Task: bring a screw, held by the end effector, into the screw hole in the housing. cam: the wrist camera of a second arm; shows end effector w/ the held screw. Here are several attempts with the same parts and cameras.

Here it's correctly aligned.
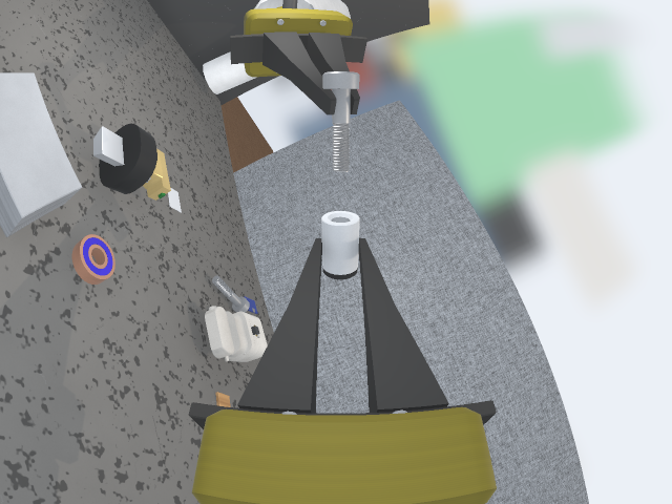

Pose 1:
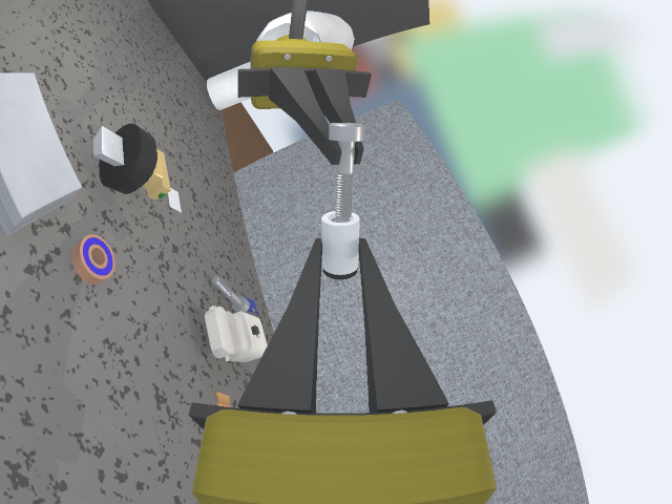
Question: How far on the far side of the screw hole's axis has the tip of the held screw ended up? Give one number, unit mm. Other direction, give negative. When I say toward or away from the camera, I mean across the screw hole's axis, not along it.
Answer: 1
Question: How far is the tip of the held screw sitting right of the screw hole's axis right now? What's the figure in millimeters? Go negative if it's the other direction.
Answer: 2
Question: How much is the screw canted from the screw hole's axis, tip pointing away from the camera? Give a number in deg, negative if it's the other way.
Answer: -1.6
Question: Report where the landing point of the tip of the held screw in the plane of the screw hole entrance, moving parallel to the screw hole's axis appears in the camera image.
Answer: (343, 216)

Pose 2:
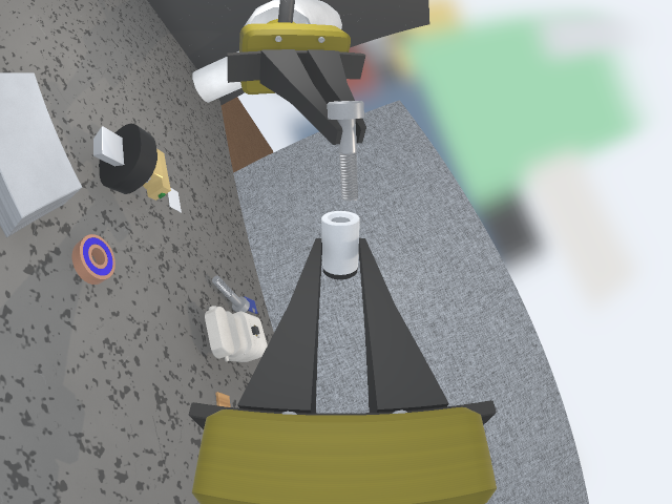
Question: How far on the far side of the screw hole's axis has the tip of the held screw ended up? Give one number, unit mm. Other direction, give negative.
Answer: -3
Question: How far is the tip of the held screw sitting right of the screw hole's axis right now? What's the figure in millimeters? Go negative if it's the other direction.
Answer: 5
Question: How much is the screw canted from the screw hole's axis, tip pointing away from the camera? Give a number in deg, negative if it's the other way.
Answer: 0.9
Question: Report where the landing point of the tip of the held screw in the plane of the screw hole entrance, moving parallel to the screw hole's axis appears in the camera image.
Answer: (349, 219)

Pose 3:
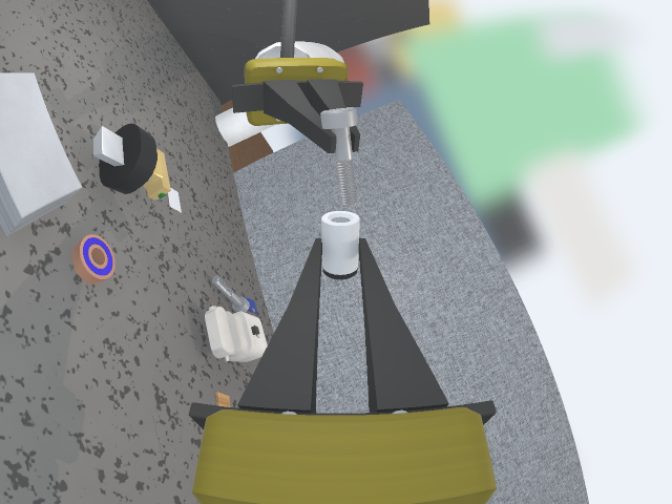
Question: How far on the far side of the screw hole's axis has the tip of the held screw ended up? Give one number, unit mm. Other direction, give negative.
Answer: 0
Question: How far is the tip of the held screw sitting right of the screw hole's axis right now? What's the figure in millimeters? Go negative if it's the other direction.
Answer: 5
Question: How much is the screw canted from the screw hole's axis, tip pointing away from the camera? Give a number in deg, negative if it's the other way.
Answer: 2.2
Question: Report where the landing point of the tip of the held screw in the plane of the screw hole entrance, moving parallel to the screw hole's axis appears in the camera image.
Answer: (349, 217)

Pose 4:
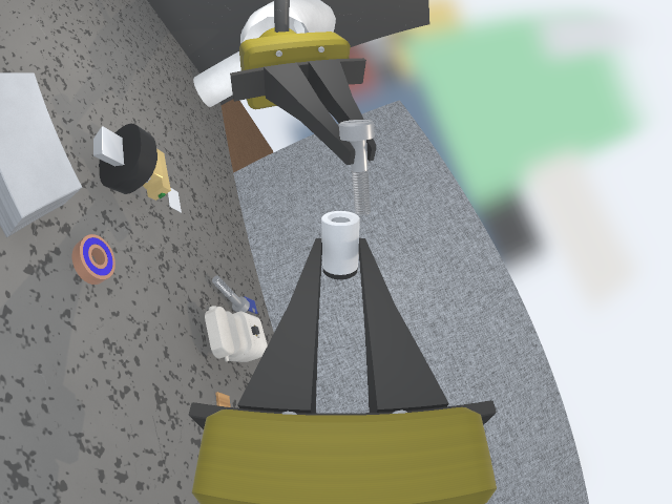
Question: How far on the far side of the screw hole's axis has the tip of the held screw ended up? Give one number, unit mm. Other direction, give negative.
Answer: 4
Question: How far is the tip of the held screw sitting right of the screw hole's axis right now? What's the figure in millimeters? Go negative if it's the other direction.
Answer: 13
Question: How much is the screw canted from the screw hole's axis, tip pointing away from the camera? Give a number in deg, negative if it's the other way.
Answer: 3.6
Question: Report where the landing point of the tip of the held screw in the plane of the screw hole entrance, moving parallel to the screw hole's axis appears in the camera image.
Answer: (362, 215)

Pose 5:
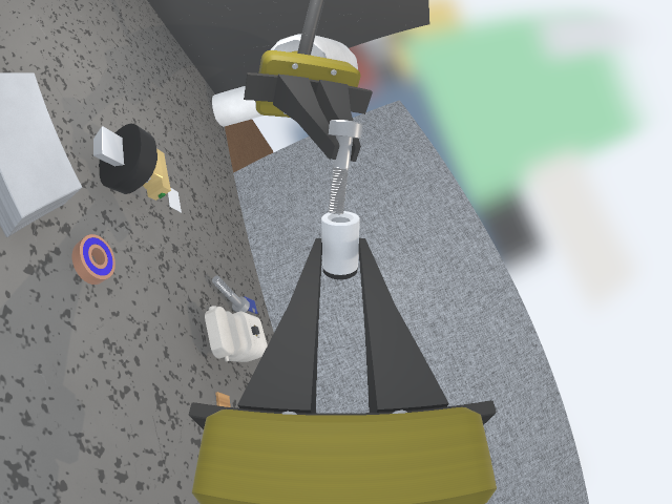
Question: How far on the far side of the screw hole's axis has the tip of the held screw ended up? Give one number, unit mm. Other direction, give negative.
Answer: 3
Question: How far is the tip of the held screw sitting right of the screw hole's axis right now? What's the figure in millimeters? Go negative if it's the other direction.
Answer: -3
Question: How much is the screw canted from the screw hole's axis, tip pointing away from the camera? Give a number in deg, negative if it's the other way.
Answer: -9.1
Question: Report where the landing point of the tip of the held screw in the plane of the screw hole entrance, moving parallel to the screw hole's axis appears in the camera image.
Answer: (335, 215)

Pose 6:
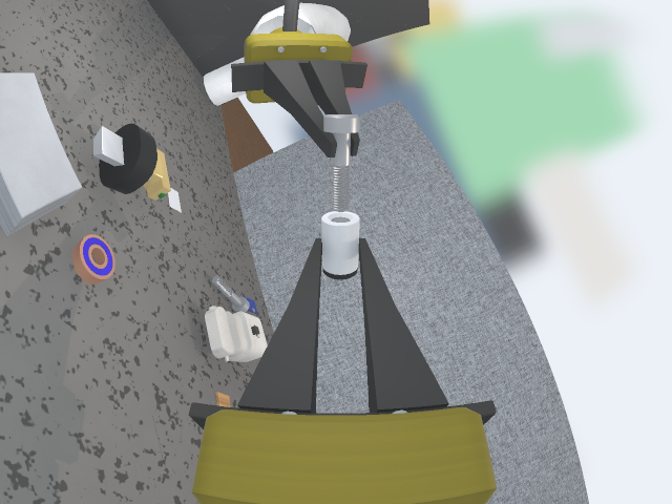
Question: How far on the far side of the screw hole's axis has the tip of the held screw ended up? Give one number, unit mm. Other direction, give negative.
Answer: 0
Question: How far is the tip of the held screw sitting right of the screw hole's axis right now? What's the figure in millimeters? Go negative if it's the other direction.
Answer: 0
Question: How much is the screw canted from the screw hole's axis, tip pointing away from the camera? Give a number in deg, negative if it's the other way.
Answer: 0.0
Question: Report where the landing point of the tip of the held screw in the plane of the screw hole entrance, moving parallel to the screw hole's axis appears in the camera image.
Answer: (340, 217)

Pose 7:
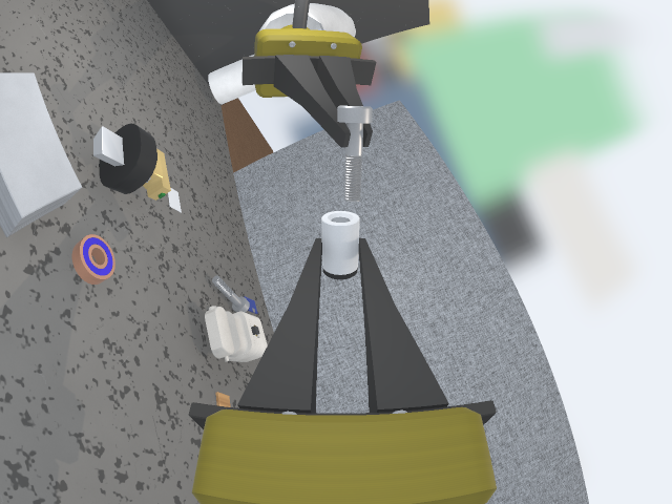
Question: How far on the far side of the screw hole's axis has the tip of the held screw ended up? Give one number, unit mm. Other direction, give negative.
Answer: 3
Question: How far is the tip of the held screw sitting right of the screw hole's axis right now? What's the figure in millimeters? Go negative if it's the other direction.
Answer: 7
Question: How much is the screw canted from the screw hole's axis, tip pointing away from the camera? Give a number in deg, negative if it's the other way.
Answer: -0.9
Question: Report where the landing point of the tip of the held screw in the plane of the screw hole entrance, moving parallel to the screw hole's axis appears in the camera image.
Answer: (352, 215)
